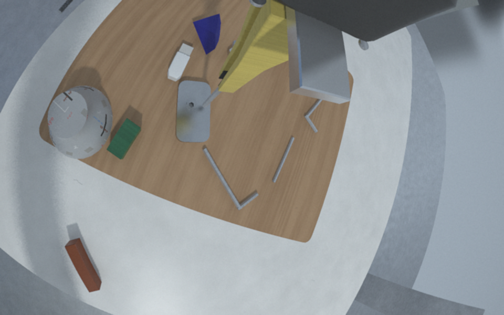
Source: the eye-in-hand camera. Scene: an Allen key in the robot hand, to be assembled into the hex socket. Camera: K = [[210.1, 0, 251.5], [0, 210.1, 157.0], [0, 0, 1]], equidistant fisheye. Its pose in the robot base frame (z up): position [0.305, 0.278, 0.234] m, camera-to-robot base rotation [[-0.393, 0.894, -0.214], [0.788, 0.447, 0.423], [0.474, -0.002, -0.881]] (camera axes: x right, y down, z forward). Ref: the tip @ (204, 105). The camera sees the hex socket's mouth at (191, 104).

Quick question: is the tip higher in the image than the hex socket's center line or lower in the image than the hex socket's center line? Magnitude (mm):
Lower, 1 mm
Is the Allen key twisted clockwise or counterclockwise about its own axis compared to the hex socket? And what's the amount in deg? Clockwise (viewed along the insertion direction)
Can't tell exactly from this view: somewhere between 24 degrees clockwise and 23 degrees counterclockwise. I'd look again from closer, or from another side.
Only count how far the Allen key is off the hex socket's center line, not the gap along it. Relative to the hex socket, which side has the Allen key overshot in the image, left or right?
Right
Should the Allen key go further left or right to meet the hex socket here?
left
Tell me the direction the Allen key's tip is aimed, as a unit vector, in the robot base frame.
[0.04, 0.03, -1.00]
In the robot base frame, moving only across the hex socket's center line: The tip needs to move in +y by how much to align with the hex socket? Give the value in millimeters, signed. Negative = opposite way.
-12
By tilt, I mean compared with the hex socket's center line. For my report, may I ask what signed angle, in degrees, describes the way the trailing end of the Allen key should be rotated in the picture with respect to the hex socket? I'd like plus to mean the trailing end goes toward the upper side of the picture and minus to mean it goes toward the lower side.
-3°
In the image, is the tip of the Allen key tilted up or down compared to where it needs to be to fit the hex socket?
down
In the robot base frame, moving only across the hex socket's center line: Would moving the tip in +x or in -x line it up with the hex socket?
+x
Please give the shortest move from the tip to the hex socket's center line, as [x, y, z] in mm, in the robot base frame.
[5.5, -12.4, 0.0]
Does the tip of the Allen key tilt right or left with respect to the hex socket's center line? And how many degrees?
0 degrees
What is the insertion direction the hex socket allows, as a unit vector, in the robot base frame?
[0.00, 0.00, -1.00]
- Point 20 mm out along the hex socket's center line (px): (195, 99)
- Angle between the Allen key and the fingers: 6 degrees
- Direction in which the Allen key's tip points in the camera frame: [-0.47, 0.05, 0.88]
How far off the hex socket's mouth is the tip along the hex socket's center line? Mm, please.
Unclear at this size: about 0 to 14 mm. A closer look would settle it.
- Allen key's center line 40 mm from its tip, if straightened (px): (215, 95)
